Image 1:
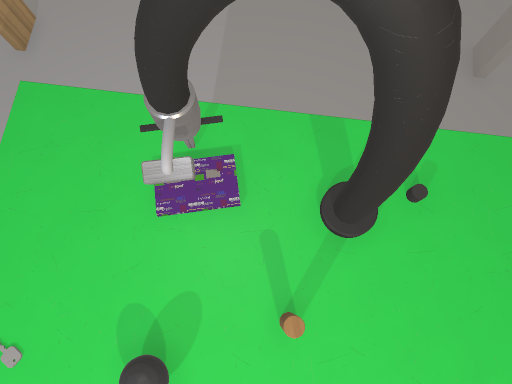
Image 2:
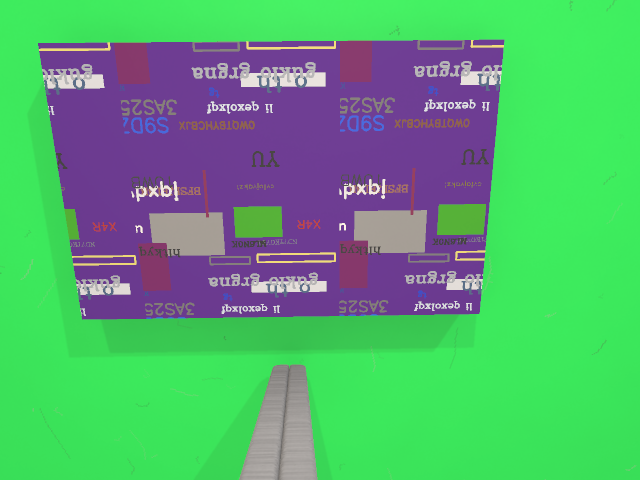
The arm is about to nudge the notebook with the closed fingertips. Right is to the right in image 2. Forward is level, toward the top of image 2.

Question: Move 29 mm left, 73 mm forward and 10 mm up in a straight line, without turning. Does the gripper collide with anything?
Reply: Yes
